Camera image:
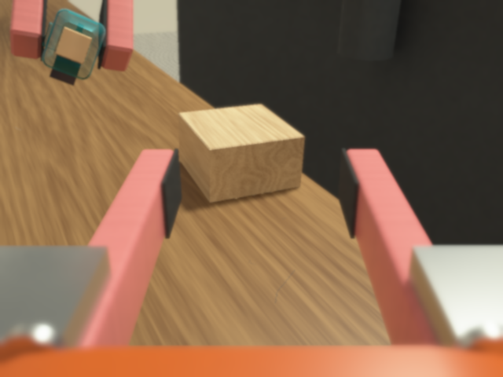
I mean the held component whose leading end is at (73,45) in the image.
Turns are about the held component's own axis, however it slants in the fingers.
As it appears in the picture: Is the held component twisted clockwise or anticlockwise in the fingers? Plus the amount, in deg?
clockwise, 14°
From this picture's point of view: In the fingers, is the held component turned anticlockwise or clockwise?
clockwise
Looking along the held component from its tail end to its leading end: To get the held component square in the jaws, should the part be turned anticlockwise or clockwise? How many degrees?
clockwise, 14°
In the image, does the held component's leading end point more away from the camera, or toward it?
toward
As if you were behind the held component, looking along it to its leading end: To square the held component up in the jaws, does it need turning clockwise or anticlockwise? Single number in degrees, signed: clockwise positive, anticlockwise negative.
14
